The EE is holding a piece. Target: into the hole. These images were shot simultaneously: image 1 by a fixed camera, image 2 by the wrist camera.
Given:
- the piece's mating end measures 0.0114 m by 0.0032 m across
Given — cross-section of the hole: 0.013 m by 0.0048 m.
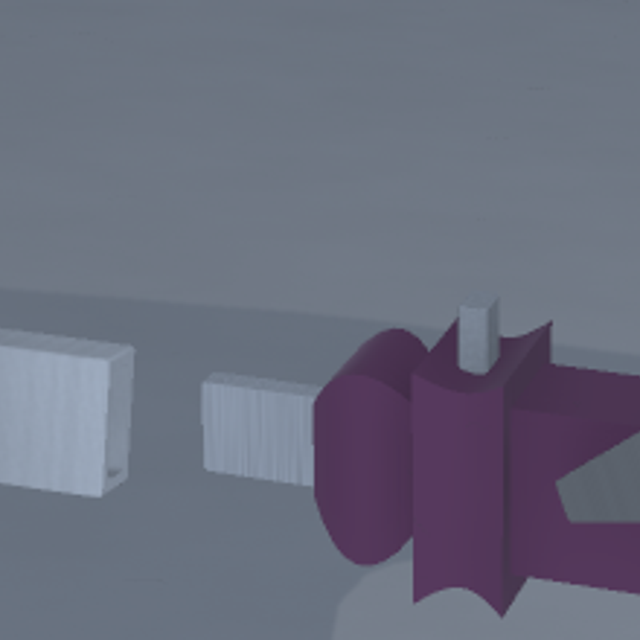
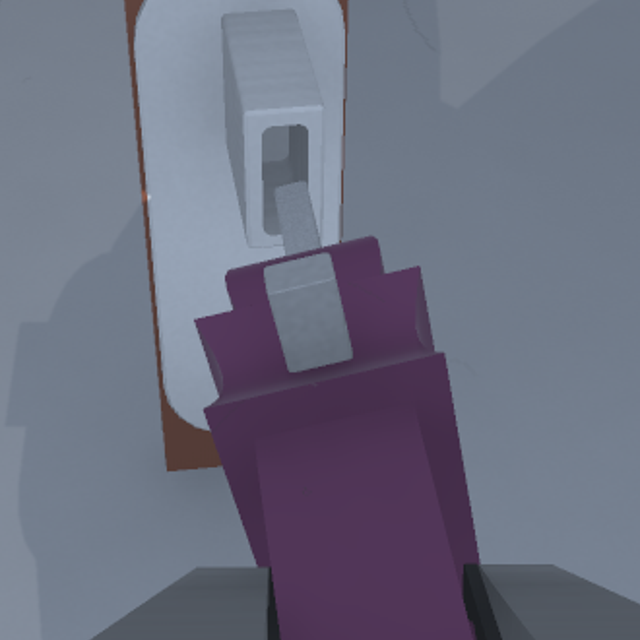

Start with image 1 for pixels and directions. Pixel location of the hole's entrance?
(118, 421)

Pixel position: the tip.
(208, 420)

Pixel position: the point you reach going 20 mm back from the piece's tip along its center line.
(370, 444)

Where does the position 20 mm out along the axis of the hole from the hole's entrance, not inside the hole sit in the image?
(280, 444)

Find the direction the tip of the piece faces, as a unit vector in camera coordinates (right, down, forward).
[-0.96, -0.09, 0.25]

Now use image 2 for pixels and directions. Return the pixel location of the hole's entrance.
(285, 181)

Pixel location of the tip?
(301, 230)

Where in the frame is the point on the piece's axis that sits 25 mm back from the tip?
(334, 398)

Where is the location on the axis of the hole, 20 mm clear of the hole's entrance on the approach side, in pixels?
(314, 299)

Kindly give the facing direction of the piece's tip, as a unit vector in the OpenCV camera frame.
[-0.11, -0.73, 0.68]

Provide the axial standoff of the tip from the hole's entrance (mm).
11 mm

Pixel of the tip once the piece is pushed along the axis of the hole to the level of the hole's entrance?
(285, 168)

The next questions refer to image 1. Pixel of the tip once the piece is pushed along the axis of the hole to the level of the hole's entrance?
(119, 408)

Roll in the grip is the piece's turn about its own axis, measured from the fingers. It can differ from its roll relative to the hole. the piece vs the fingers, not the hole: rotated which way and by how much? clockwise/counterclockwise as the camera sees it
counterclockwise, 11.6°

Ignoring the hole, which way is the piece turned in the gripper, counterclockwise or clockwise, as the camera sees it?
It's turned counterclockwise in the gripper.

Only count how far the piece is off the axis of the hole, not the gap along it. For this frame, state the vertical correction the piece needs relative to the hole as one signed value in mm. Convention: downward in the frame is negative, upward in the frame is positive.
-2 mm

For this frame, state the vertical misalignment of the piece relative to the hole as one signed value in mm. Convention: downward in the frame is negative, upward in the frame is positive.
+2 mm

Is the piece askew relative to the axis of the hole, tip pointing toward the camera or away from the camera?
away

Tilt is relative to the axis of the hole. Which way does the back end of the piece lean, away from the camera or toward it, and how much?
Toward the camera, 1.8 degrees.

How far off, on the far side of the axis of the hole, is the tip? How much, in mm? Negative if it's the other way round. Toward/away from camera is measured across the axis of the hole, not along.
0

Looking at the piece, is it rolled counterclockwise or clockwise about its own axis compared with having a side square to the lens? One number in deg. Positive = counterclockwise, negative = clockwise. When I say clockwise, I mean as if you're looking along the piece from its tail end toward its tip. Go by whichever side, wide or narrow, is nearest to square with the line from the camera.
28.3

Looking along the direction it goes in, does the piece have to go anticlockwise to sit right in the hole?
No

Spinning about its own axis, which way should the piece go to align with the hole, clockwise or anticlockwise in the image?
It should go clockwise.
